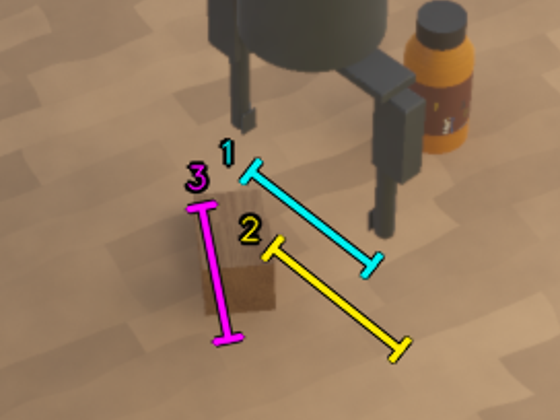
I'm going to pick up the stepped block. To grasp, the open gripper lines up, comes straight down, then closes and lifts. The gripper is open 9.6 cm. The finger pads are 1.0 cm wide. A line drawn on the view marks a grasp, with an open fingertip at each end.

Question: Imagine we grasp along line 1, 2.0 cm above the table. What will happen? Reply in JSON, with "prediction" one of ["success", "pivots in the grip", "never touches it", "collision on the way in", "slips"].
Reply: {"prediction": "never touches it"}
